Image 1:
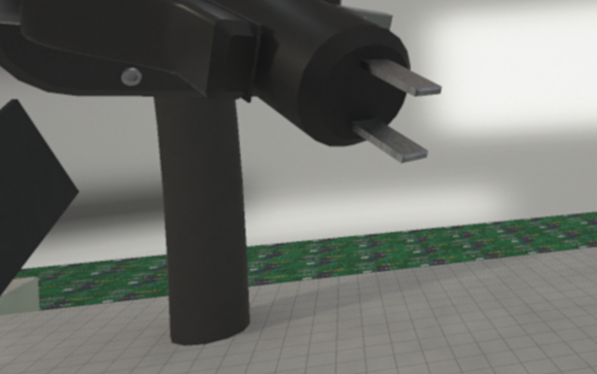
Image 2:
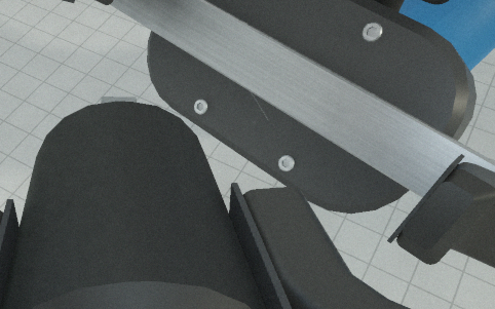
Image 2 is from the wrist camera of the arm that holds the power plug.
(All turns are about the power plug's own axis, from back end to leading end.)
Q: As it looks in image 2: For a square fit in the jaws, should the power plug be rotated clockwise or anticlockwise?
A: anticlockwise
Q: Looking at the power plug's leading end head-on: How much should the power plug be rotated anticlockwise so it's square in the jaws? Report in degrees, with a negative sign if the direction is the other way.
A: -4.7
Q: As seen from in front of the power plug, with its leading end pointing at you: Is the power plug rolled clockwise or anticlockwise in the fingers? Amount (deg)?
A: anticlockwise, 4.7°
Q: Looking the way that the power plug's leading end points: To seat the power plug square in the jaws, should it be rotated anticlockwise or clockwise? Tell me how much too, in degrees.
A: anticlockwise, 4.7°
